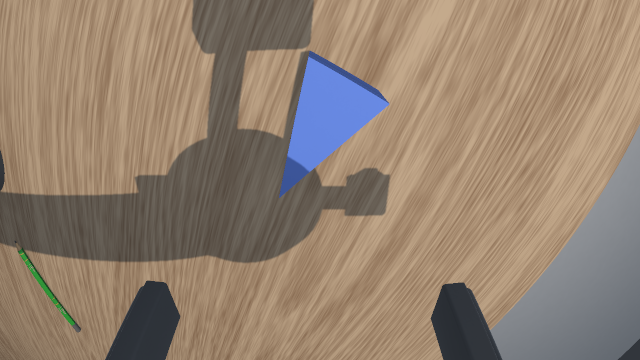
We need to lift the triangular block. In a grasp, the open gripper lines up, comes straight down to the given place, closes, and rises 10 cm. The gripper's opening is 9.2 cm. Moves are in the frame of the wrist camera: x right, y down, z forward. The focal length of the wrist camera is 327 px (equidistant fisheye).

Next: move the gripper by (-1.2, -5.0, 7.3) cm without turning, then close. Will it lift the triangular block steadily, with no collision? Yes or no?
Yes

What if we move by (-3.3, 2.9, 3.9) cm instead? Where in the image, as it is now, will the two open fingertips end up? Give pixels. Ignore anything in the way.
(154, 320) and (335, 331)

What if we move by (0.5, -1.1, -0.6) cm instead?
(176, 276) and (457, 275)
